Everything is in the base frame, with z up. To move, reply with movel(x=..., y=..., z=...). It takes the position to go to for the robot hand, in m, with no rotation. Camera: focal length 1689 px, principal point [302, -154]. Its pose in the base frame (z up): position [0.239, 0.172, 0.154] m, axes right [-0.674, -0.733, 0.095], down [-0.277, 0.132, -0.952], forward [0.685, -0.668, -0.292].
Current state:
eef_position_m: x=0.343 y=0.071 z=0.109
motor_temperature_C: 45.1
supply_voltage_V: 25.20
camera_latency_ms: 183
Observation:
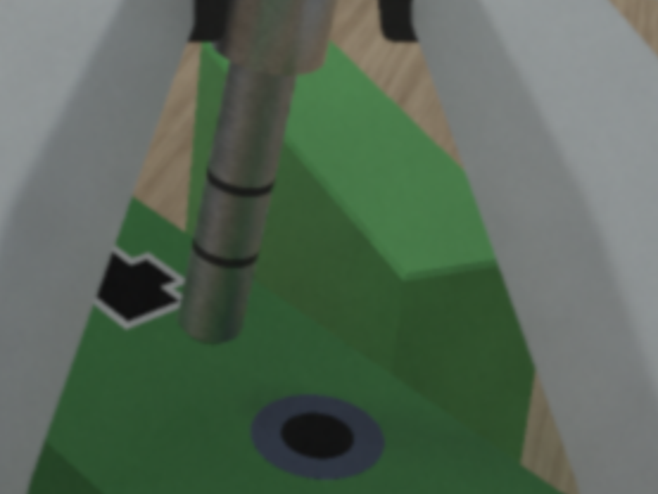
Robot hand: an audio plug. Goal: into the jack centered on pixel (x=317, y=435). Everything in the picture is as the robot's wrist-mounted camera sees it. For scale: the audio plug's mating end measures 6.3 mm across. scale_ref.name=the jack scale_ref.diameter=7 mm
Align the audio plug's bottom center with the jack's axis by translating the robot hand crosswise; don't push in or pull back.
movel(x=0.332, y=0.066, z=0.109)

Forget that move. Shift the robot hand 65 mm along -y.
movel(x=0.343, y=0.006, z=0.109)
